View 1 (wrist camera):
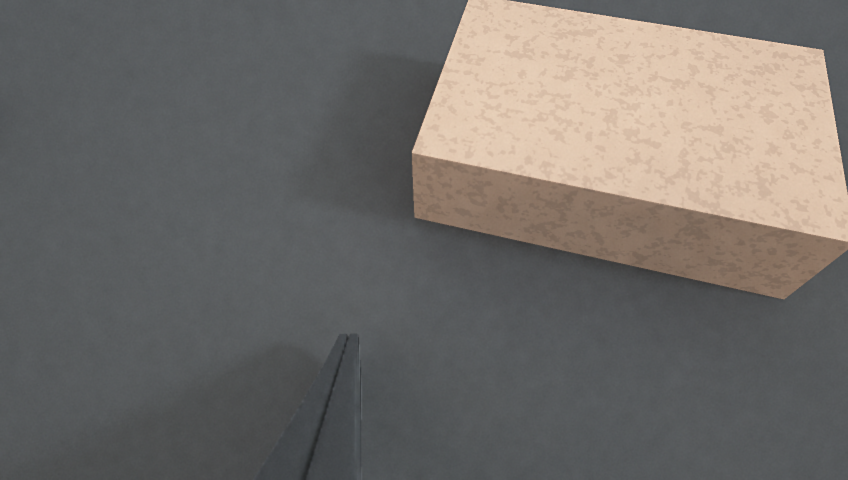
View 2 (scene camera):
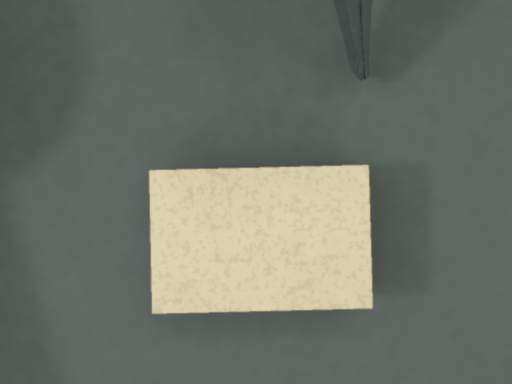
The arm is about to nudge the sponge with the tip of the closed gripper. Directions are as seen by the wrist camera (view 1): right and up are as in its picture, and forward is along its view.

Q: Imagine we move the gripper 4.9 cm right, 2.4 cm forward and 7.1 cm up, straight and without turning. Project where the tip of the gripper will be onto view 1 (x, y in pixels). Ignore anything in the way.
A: (544, 76)

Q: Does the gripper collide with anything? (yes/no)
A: yes

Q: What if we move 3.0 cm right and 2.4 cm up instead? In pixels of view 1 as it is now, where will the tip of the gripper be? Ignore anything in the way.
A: (482, 251)
